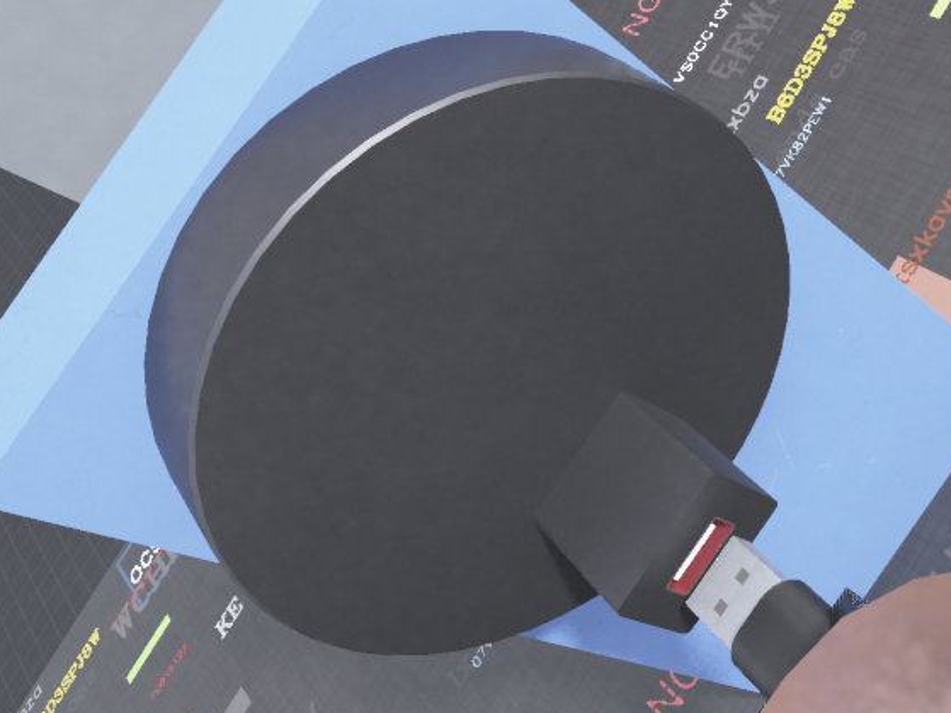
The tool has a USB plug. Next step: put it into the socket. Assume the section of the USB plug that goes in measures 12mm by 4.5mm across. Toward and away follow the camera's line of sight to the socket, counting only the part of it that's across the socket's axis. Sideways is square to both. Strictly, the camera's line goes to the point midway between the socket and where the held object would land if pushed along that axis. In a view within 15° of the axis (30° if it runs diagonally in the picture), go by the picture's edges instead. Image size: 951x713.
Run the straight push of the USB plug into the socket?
Yes. It's lined up and straight, so guide it straight in.
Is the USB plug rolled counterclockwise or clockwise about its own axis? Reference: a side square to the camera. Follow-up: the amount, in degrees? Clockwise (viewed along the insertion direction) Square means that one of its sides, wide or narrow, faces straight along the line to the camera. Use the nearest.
counterclockwise, 15°
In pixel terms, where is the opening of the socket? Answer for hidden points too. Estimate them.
(700, 556)
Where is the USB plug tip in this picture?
(717, 572)
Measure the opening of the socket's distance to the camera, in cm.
18.0 cm
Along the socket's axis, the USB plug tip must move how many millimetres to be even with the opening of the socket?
4.1 mm
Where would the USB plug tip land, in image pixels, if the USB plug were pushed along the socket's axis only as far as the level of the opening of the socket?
(700, 556)
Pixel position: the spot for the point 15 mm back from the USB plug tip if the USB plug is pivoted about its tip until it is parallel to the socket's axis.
(781, 634)
